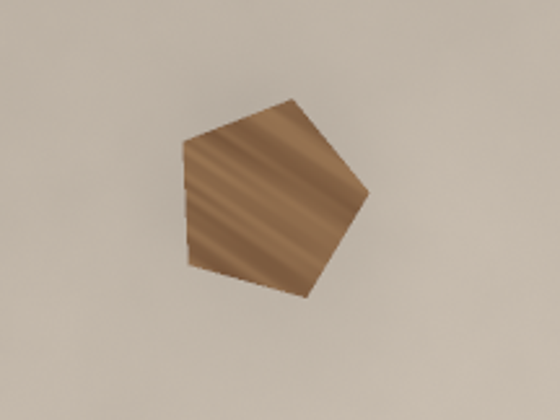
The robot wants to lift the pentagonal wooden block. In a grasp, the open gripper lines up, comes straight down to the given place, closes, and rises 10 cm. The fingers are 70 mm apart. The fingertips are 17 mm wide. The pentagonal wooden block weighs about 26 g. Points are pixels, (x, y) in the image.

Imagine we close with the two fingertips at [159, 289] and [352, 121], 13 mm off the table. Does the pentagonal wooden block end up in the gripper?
Yes
